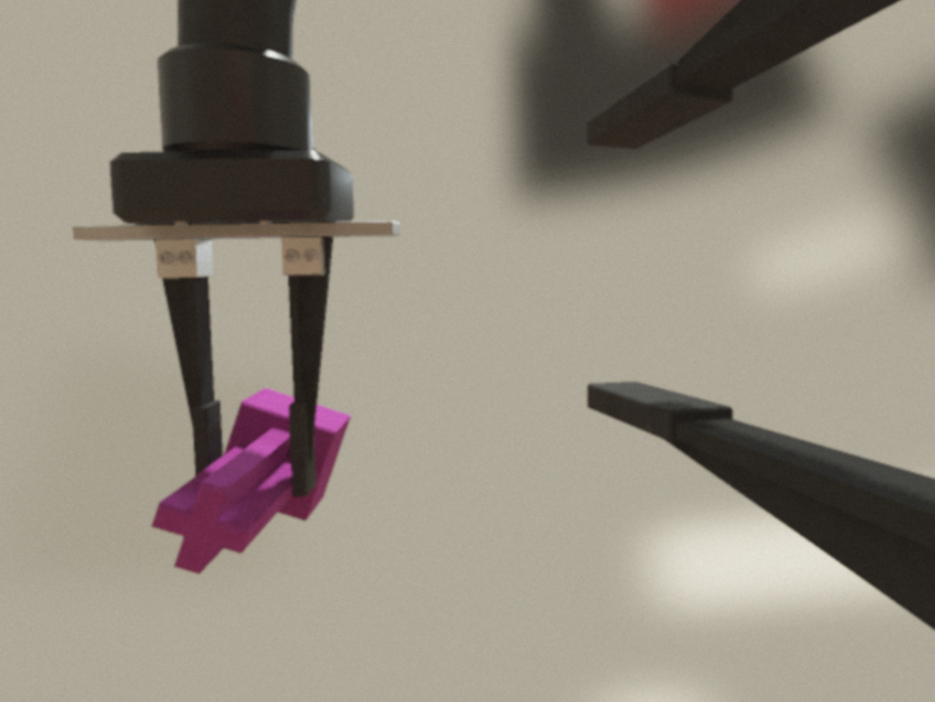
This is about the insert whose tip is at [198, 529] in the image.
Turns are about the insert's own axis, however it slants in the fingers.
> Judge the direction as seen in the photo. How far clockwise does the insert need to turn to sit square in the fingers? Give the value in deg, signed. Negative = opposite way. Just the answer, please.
-20.4
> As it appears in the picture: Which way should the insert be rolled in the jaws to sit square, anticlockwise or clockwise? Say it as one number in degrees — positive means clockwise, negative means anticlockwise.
-20.4
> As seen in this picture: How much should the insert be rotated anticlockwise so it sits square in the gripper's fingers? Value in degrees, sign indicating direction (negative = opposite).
20.4
